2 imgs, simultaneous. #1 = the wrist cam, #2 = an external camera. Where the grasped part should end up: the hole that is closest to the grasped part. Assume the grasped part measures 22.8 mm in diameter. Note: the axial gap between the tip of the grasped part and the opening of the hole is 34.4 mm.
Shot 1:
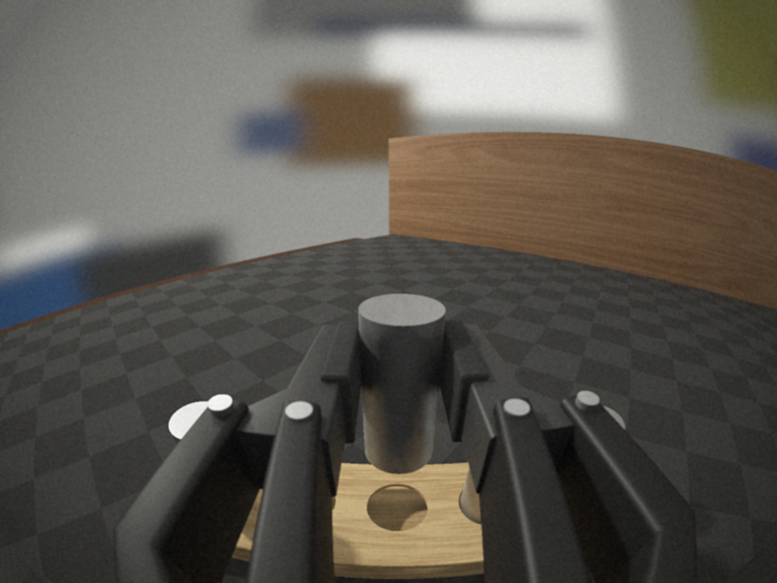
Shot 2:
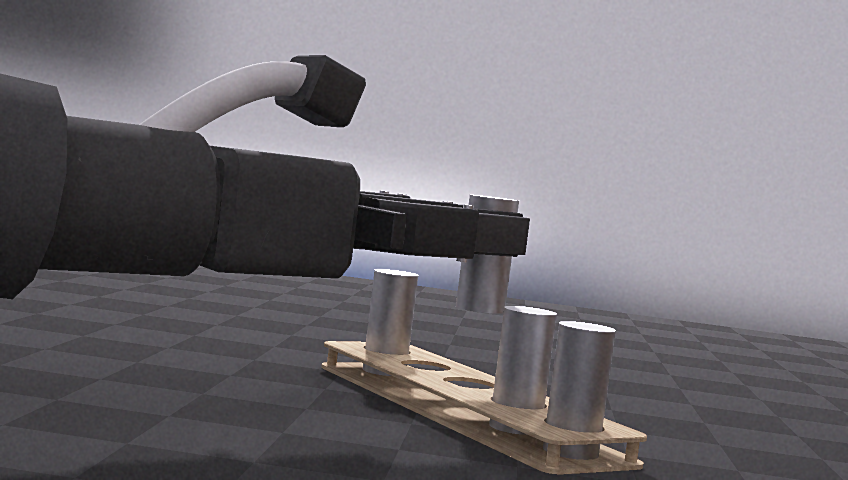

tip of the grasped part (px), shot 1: (398, 449)
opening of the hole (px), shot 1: (397, 506)
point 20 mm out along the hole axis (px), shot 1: (398, 477)
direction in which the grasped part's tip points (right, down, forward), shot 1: [0.00, 0.95, 0.32]
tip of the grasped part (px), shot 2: (480, 309)
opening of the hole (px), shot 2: (469, 382)
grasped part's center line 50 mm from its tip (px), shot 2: (493, 201)
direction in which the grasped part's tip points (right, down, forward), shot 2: [-0.12, 0.99, 0.07]
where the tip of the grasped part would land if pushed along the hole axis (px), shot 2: (470, 382)
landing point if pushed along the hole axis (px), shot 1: (397, 504)
